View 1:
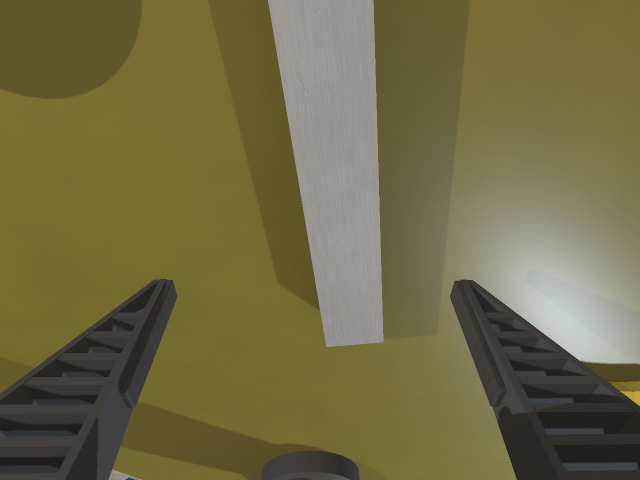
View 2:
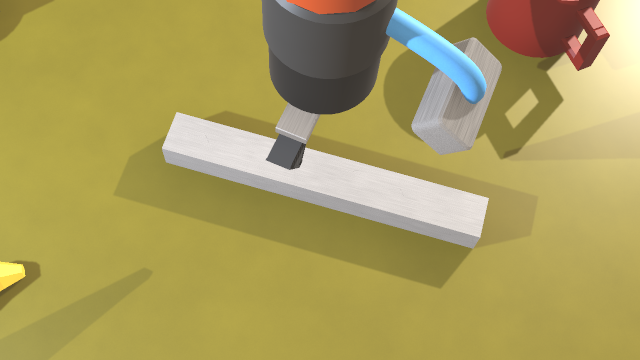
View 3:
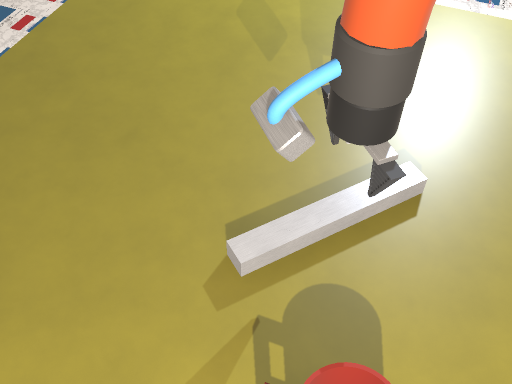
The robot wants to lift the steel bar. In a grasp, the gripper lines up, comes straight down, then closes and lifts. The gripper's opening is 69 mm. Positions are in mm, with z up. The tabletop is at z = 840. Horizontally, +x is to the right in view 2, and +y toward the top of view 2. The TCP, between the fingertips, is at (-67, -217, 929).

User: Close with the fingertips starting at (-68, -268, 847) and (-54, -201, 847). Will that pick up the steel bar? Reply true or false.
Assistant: true
